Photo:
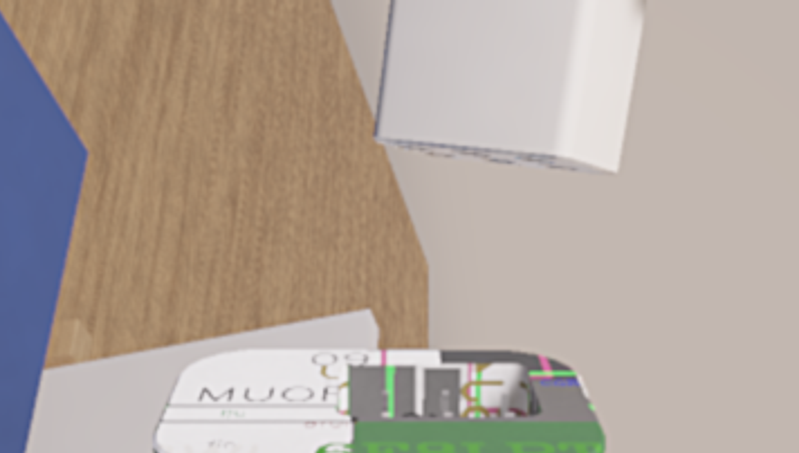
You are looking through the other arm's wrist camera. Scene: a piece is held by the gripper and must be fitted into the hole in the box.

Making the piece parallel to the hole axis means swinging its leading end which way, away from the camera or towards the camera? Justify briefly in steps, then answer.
If it were straight, the piece would be seen about 80° from end-on
It's seen about 93° from end-on
Its back end leans 93 - 80 = 13° away from the camera, so its leading end points towards the camera
Final answer: away
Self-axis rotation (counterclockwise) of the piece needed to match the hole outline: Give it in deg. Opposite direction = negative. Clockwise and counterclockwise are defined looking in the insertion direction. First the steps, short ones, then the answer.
Across its leading end, its midline runs from [404, 149] to [595, 168]
Matched to the hole, that would run from [392, 144] to [598, 172]
So it's rolled about 29° clockwise
Final answer: 29
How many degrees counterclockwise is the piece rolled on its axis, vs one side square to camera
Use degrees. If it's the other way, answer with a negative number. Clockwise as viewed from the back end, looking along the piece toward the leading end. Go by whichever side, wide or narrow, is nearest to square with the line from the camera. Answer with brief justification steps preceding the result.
Across its leading end, its midline runs from [404, 149] to [595, 168]
Square to the camera, that would run from [393, 145] to [600, 172]
So it's rolled about 24° clockwise
Final answer: -24
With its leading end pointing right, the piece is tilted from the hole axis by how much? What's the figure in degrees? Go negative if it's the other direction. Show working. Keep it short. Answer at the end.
Leading end at [496, 158]
10 mm back along its center line: [513, 41]
If it were straight, that would be at [501, 39]
The difference has a component of 13.1 px right
At about 11.47 px/mm, that's 13.1 / 11.47 = 1.1 mm
Its back end leans asin(1.1 / 10) = 6° that way, so its leading end points left
Final answer: -6
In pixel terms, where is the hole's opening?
[436, 389]
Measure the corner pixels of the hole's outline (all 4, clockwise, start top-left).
[339, 364], [526, 364], [543, 416], [335, 416]
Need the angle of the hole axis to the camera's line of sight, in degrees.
70 degrees
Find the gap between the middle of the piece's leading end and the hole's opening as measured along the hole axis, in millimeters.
21.8 mm
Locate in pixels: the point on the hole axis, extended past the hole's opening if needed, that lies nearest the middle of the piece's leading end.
[441, 159]
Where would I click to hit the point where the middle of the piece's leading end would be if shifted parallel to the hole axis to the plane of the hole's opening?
[486, 387]
